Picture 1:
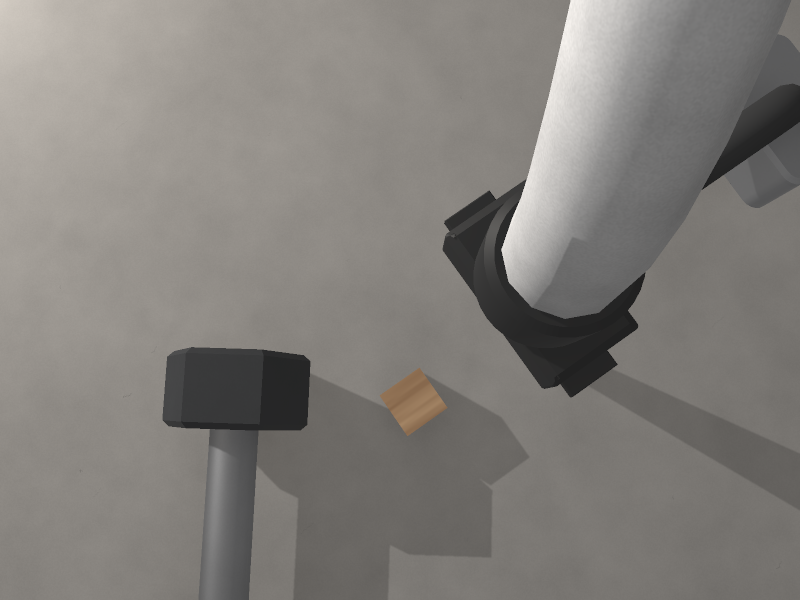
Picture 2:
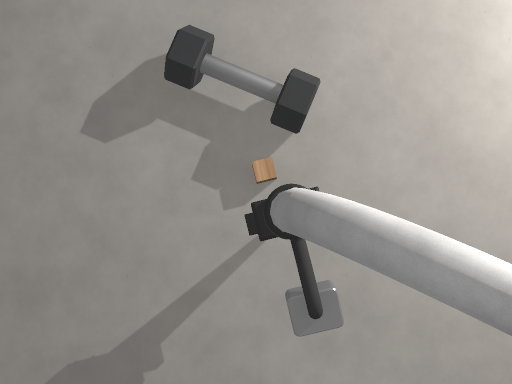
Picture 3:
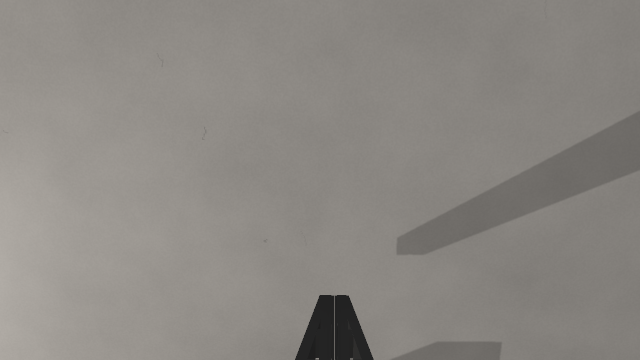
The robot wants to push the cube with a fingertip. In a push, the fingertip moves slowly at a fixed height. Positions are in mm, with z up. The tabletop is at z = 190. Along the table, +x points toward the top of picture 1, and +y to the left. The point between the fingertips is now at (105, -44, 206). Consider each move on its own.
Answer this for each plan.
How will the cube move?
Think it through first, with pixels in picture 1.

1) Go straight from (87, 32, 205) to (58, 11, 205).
Center of mass: (413, 402)
Path: (357, 353) to (396, 410)
Looking along the push, its line passes 10 mm right of the center of mass.
Pushing on the right turns it counterclockwise.
Answer: It slides, and turns counterclockwise by about 35° (seen from above).

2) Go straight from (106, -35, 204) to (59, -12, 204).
Center of mass: (413, 402)
Path: (484, 319) to (440, 407)
Looking along the push, its line passes 14 mm left of the center of mass.
Pushing on the left turns it clockwise.
Answer: It slides, and turns clockwise by about 15° (seen from above).
